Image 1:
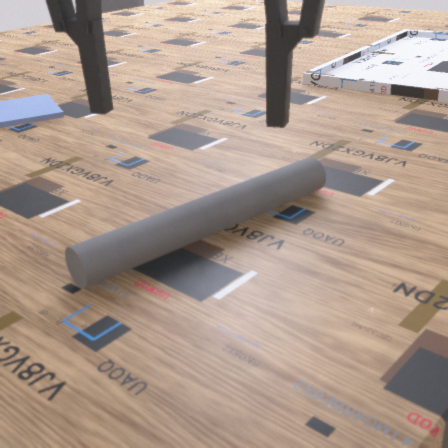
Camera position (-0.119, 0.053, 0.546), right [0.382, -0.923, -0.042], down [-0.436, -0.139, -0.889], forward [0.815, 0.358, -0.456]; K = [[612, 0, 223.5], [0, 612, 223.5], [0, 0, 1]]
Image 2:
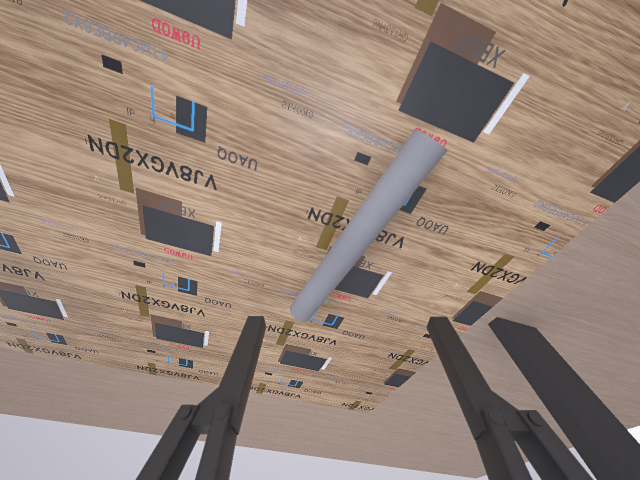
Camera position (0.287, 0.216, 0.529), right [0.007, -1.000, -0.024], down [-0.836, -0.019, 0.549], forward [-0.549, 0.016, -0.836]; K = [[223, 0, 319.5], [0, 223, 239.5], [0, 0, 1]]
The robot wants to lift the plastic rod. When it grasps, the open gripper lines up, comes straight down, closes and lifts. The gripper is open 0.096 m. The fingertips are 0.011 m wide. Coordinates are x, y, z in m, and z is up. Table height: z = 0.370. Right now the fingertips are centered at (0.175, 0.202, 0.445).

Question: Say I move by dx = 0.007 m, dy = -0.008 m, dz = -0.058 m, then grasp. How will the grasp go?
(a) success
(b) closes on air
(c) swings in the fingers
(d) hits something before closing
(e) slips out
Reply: e
